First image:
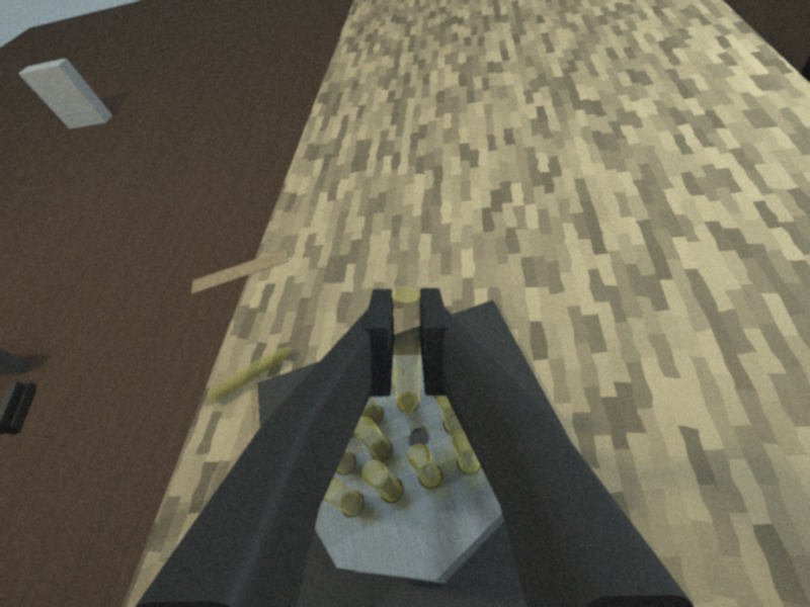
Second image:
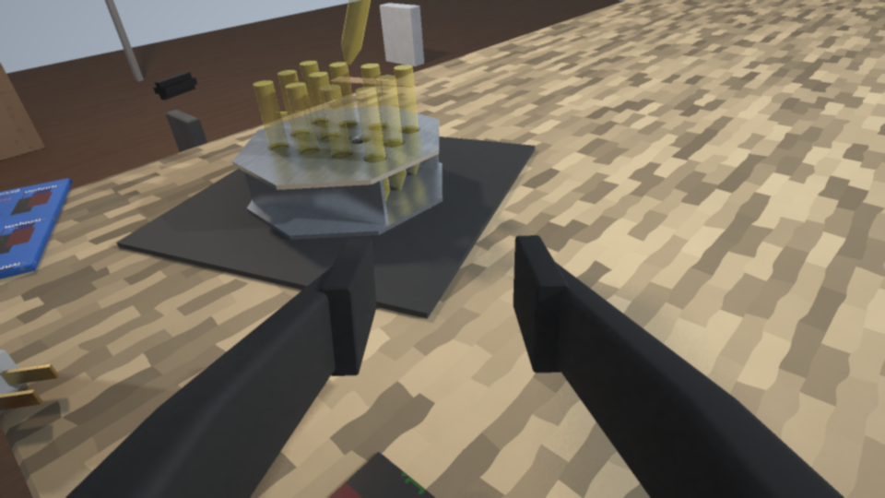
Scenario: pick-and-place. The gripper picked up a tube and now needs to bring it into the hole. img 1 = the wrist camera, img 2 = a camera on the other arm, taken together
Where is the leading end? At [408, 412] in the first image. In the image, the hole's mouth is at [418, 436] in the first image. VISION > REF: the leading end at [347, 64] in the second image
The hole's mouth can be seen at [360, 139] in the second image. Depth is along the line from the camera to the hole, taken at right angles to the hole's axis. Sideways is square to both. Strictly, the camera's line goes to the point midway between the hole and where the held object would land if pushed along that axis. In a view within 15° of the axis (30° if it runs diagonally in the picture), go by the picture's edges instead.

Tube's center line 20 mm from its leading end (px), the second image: [355, 24]
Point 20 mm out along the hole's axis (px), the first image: [411, 424]
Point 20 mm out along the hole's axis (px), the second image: [355, 105]
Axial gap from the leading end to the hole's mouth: 43.9 mm
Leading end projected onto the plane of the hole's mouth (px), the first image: [423, 442]
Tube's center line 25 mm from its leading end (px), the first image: [407, 374]

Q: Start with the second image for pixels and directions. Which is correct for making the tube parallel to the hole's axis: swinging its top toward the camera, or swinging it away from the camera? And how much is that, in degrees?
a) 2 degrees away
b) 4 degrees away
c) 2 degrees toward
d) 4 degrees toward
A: d

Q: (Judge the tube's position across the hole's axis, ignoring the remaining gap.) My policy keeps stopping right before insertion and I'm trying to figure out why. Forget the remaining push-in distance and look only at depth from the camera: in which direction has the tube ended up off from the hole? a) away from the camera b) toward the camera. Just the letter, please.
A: b

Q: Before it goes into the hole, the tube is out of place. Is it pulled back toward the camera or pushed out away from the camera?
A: Pulled back
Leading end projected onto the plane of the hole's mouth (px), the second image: [360, 142]

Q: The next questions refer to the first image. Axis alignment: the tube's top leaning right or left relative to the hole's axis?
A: Right

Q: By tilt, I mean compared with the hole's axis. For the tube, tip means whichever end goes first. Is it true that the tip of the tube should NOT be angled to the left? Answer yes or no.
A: yes
